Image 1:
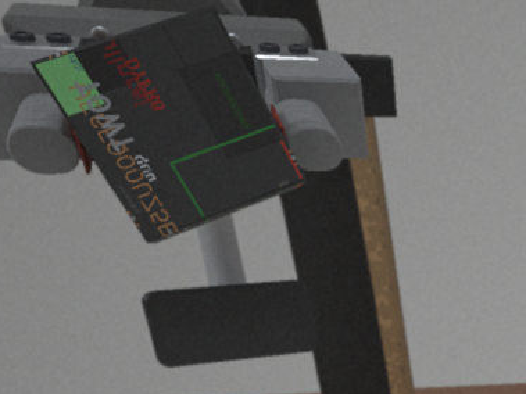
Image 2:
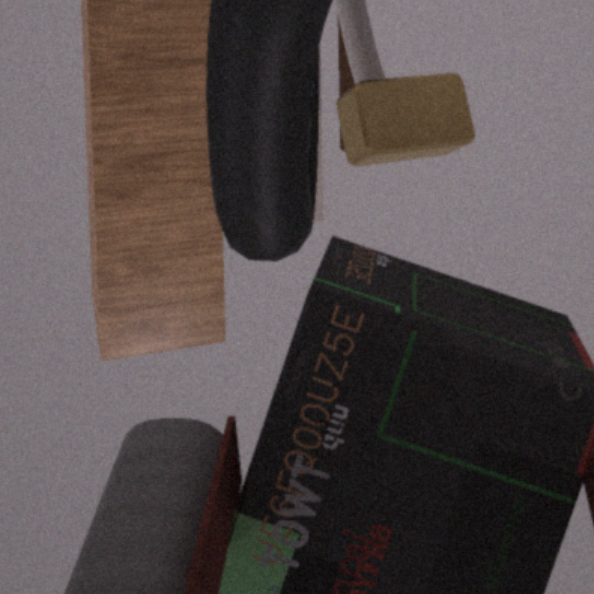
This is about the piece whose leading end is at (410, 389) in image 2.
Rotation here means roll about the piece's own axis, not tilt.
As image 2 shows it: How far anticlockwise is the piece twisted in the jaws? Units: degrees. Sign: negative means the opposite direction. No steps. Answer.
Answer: -19.3
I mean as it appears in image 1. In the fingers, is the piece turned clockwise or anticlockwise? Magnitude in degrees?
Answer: anticlockwise, 19.3°
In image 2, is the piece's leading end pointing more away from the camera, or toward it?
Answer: away
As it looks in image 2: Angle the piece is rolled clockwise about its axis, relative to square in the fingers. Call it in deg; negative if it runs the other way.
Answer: +19.3
